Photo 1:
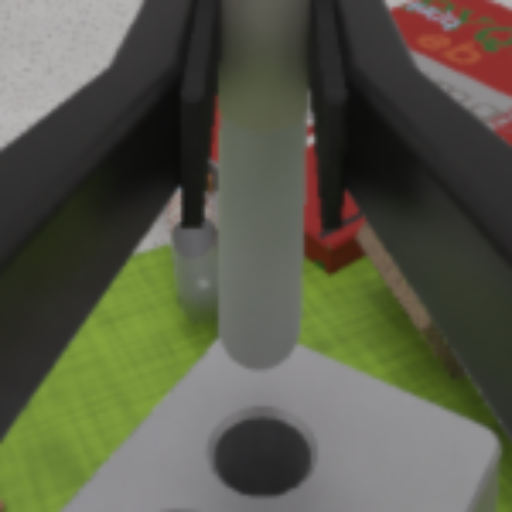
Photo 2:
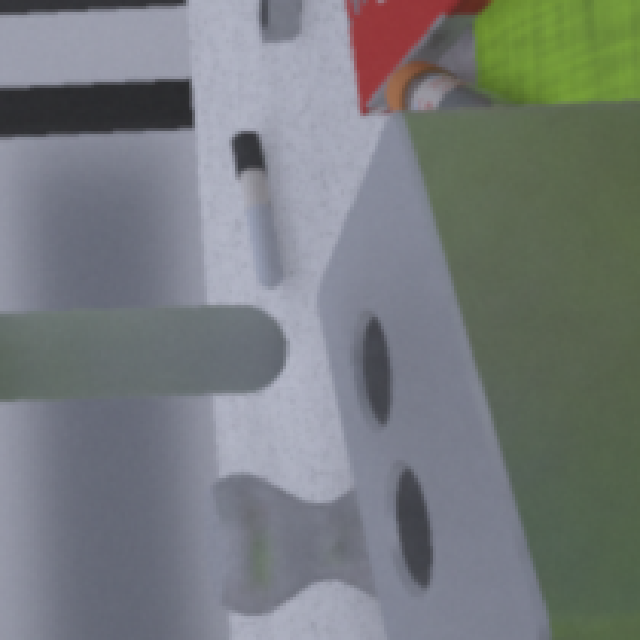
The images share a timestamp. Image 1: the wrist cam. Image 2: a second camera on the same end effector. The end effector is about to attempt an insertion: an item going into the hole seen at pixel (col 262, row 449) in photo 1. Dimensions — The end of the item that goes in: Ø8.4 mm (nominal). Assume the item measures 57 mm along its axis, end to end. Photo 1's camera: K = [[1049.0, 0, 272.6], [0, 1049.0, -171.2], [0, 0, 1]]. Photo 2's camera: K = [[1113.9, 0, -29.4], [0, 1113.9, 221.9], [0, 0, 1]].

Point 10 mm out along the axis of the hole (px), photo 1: (263, 364)
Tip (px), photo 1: (258, 358)

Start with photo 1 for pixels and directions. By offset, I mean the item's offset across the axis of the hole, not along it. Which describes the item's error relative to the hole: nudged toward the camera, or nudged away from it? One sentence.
It's nudged away from the camera.

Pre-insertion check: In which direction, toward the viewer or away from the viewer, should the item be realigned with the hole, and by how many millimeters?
Toward the viewer, 5.1 mm
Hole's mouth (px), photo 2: (371, 370)
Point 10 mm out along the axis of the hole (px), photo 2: (257, 375)
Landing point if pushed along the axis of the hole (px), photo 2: (353, 344)
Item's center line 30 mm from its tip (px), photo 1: (263, 90)
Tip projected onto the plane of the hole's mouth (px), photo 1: (258, 409)
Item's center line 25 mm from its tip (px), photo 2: (17, 356)
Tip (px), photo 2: (286, 347)
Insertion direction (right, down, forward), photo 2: [1.00, -0.04, -0.04]
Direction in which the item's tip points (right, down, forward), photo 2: [1.00, -0.04, -0.04]
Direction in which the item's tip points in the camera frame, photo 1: [-0.02, 0.97, 0.25]

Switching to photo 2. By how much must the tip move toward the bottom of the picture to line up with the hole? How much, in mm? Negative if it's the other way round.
+2.4
